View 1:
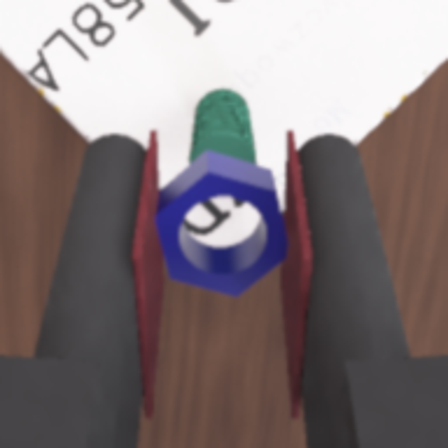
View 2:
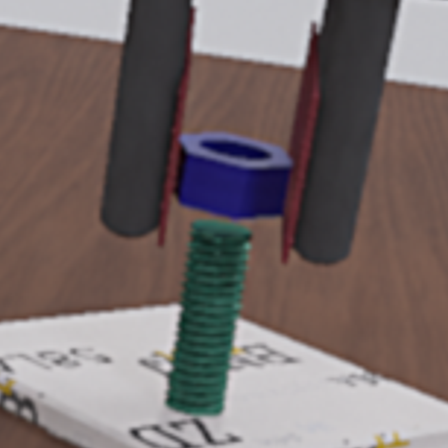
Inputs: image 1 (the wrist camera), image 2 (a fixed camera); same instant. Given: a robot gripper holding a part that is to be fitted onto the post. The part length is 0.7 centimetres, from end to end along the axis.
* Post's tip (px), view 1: (222, 164)
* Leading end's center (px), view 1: (220, 210)
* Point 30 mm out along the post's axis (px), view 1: (222, 273)
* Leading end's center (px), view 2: (224, 203)
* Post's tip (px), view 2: (221, 227)
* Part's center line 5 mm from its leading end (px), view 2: (232, 164)
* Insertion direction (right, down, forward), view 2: [-0.11, 0.96, 0.25]
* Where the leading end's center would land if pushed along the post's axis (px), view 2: (220, 234)
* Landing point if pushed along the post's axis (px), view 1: (220, 198)

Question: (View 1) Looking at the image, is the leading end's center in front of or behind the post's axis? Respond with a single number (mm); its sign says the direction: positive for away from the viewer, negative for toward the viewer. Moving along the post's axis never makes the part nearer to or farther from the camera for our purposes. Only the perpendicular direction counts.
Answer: 4.1

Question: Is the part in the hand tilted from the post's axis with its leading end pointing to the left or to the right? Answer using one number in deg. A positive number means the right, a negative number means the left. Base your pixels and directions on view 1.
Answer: -2

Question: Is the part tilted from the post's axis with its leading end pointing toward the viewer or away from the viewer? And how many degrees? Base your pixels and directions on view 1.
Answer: 3° toward

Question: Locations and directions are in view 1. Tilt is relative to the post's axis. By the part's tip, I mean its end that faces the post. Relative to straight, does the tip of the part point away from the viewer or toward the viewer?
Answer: toward
